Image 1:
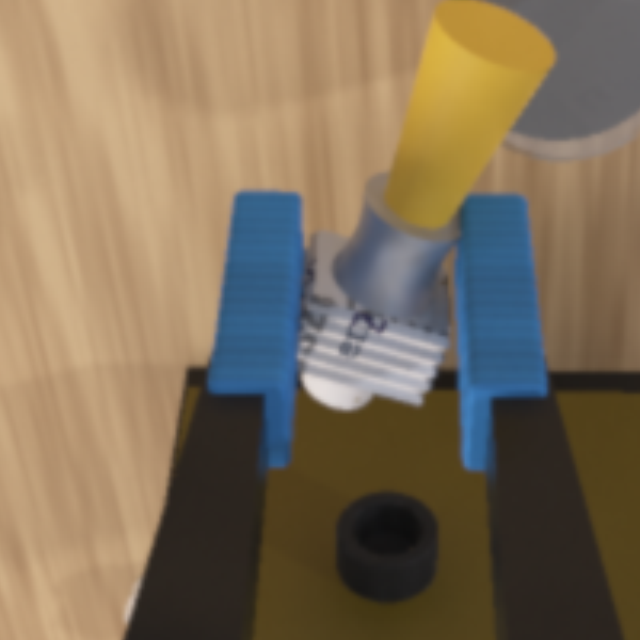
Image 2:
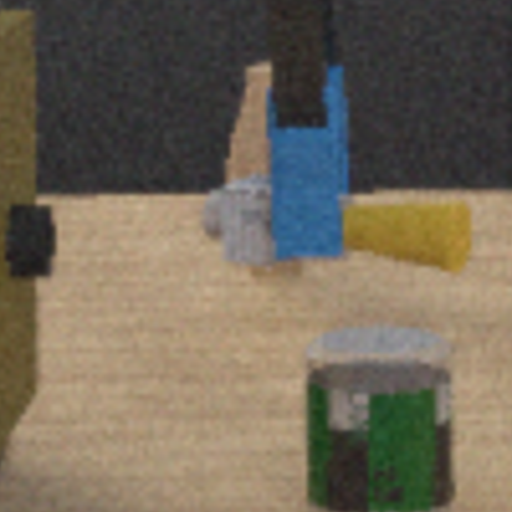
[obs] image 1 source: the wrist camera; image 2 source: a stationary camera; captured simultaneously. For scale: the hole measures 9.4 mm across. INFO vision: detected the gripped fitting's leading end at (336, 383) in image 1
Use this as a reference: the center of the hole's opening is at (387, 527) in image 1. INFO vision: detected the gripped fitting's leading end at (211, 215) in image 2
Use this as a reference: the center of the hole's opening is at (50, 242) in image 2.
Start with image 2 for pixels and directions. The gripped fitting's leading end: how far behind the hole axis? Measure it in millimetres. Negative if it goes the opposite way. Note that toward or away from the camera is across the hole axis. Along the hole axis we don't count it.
5.8

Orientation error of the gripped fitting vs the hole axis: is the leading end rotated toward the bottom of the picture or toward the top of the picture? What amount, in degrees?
5° up

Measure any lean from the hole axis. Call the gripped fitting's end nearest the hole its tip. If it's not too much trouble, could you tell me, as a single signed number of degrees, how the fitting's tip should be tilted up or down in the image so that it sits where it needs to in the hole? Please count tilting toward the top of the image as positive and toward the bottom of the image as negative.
-5°

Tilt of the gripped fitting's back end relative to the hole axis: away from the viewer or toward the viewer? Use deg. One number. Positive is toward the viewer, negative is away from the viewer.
19
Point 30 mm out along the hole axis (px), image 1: (390, 361)
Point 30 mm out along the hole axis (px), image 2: (209, 242)
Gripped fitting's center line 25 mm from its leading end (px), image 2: (333, 226)
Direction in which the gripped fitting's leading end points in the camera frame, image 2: [-0.93, -0.03, 0.37]
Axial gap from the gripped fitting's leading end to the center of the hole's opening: 29.8 mm
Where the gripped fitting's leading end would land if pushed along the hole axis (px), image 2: (55, 215)
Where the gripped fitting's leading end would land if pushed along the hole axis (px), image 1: (337, 548)
